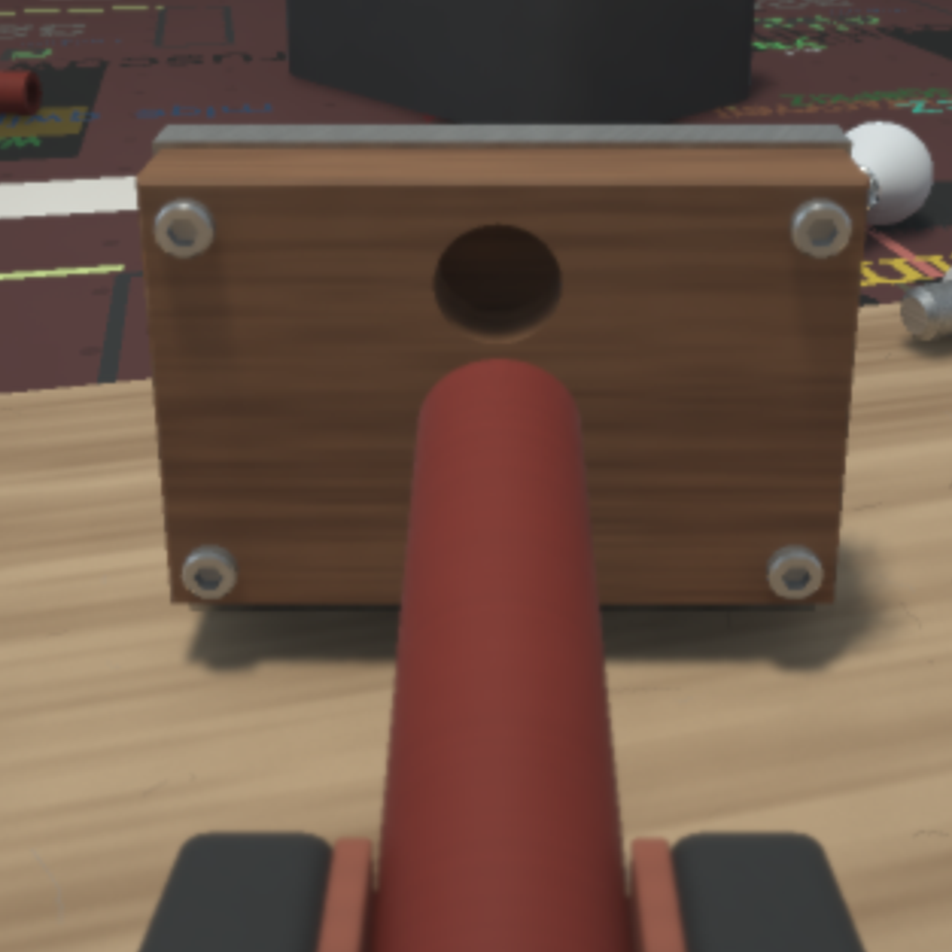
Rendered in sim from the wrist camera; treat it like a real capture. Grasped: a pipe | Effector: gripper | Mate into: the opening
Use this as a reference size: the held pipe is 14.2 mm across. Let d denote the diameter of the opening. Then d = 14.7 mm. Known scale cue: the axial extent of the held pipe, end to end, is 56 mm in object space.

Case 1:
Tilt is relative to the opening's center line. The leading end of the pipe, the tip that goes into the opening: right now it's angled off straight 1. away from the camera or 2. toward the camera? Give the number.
2
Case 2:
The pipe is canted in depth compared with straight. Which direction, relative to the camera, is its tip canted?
Toward the camera
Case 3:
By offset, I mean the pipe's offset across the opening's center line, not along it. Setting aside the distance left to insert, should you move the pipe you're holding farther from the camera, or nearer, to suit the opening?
Farther
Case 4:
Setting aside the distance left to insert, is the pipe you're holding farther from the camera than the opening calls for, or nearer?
Nearer
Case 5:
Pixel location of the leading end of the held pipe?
[499, 429]
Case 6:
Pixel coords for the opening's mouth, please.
[497, 285]
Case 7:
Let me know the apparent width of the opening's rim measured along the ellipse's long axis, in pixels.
128
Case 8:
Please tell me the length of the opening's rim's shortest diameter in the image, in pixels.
119
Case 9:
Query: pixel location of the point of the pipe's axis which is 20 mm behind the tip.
[500, 585]
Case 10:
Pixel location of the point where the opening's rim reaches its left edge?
[433, 284]
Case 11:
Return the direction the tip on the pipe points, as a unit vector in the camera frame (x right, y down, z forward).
[0.00, -0.41, 0.91]
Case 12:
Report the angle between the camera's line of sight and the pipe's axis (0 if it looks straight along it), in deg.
34
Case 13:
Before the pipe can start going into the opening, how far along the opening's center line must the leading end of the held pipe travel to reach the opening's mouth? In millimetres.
37 mm
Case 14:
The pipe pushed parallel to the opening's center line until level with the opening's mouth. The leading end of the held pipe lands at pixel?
[499, 274]
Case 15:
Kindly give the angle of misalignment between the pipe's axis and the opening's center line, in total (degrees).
7
